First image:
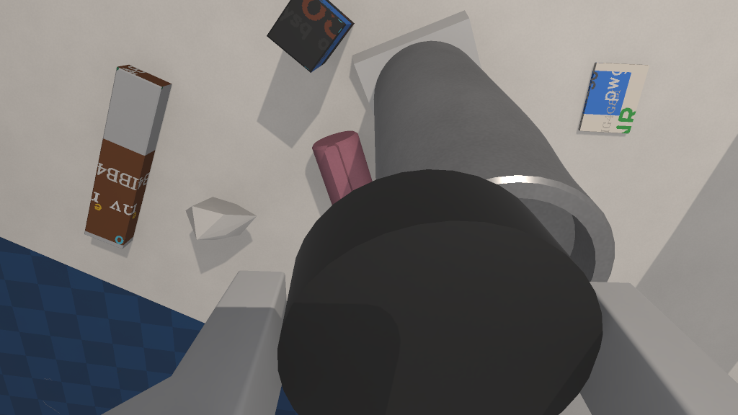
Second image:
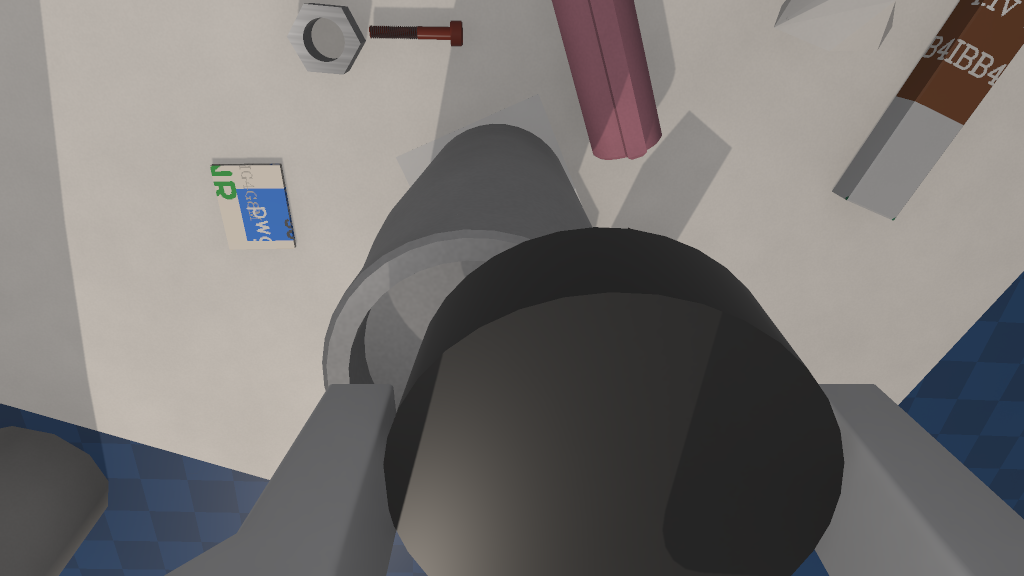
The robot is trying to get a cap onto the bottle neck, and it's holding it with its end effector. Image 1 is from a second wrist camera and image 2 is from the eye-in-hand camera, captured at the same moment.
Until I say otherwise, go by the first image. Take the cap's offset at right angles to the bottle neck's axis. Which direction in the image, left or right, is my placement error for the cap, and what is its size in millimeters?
Left, 16.2 mm
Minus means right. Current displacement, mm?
16.2 mm
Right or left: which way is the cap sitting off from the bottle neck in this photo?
left
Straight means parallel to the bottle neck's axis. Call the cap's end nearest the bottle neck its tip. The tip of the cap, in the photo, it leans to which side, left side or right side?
left
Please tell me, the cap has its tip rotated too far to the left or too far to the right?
Too far to the left.
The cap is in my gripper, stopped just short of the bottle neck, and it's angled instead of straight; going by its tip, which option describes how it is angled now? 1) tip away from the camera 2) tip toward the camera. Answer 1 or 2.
1
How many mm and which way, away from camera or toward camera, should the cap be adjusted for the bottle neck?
5.9 mm away from the camera.
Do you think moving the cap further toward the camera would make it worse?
Yes
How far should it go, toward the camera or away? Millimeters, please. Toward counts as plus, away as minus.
-5.9 mm
